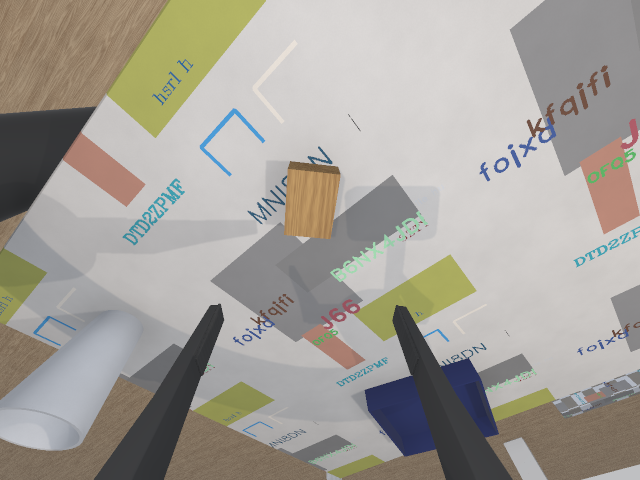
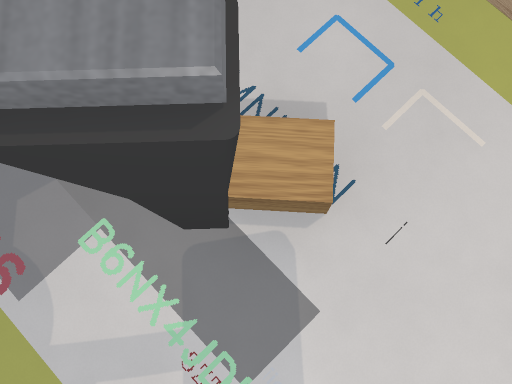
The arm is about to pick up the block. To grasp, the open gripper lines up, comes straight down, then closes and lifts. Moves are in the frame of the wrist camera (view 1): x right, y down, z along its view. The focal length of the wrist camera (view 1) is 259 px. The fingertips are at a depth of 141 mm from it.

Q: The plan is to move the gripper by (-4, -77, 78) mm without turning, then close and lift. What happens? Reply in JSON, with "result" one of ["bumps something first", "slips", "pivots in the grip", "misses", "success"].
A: {"result": "success"}

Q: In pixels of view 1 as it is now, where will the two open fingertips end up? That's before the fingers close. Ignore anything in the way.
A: (253, 193) and (363, 196)
